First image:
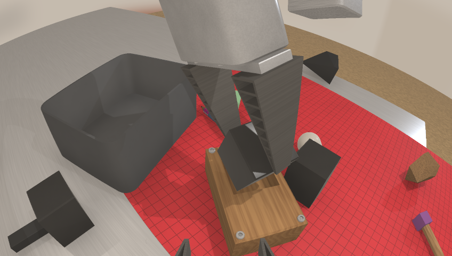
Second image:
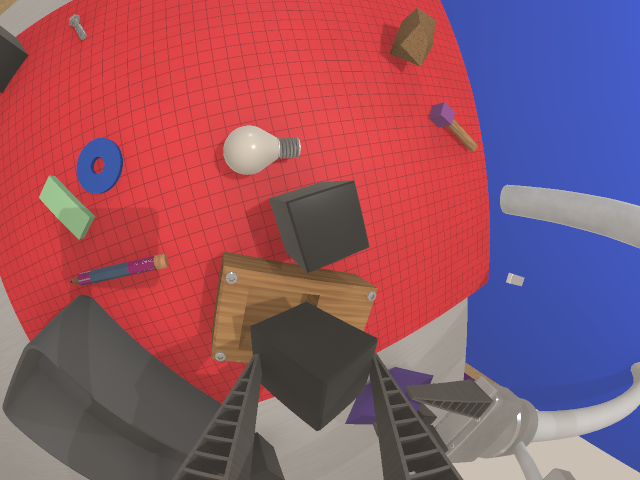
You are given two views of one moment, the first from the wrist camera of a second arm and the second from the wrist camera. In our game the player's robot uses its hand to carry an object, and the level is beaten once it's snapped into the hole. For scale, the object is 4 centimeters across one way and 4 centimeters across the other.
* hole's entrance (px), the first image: [249, 171]
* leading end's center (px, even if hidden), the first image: [245, 162]
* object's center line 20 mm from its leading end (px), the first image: [252, 156]
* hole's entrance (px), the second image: [278, 323]
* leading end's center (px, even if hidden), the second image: [279, 339]
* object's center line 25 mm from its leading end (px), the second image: [309, 361]
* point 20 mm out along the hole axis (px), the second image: [286, 340]
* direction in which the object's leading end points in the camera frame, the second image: [-0.73, -0.23, 0.64]
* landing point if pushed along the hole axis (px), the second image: [275, 329]
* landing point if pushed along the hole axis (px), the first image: [244, 171]

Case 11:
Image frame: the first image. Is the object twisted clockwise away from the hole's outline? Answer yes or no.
No

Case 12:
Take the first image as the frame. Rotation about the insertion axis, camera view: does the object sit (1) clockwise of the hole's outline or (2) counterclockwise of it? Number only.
2

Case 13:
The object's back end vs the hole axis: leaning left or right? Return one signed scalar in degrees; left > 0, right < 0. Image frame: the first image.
-13

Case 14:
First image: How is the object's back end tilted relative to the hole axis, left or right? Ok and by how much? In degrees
13° right

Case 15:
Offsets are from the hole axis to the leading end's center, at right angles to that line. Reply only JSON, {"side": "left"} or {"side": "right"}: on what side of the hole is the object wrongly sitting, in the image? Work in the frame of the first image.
{"side": "left"}

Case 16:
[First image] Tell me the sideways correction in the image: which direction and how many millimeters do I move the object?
Right, 4.8 mm

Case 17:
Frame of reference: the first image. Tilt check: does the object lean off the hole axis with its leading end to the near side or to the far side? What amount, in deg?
24° to the far side

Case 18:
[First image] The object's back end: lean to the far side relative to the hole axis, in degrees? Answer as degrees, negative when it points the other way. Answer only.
-24

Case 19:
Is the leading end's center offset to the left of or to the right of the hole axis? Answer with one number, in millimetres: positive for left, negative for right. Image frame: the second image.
3.6

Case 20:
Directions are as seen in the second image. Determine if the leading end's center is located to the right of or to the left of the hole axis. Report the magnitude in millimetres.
3.6 mm left

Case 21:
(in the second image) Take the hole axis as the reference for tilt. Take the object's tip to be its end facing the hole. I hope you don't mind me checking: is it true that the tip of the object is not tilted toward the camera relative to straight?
No

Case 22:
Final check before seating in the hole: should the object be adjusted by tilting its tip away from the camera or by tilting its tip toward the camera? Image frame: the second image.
It should be adjusted by tilting its tip 14° away from the camera.
